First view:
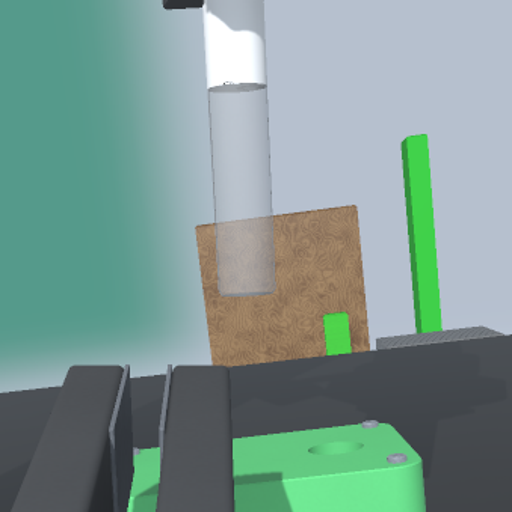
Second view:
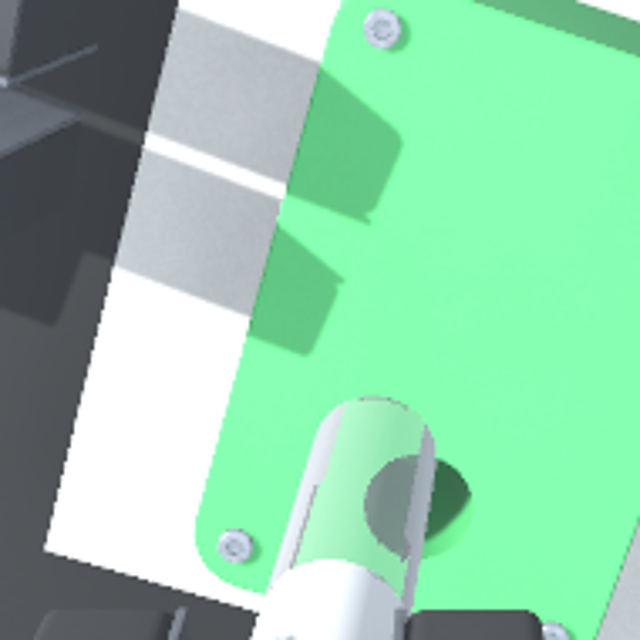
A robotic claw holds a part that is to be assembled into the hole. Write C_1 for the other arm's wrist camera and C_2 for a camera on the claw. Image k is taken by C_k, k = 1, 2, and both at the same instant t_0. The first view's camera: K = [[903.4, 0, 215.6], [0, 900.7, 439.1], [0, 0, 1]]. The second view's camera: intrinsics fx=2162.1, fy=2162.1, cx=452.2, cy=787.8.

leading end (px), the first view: (247, 294)
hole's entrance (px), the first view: (335, 448)
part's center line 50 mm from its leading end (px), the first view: (235, 52)
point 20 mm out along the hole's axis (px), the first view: (327, 364)
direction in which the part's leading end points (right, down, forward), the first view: [0.06, 0.97, 0.23]
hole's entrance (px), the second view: (418, 507)
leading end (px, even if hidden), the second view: (375, 452)
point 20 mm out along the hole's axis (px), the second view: (416, 563)
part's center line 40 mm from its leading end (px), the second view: (337, 615)
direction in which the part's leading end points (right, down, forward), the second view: [0.05, -0.48, 0.88]
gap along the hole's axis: 0.0388 m
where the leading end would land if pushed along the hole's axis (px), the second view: (386, 355)
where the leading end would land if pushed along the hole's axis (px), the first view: (267, 464)
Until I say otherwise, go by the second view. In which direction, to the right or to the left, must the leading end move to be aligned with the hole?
right
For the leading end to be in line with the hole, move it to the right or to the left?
right
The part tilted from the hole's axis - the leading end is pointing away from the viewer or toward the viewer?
toward
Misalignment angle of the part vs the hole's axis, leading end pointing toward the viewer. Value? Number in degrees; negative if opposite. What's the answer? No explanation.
3
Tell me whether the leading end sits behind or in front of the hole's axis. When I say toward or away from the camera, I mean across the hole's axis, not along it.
in front
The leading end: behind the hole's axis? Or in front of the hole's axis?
in front
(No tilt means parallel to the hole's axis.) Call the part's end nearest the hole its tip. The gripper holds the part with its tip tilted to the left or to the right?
The tip is tilted to the right.
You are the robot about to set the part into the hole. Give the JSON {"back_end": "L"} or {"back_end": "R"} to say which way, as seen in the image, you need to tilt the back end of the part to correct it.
{"back_end": "R"}
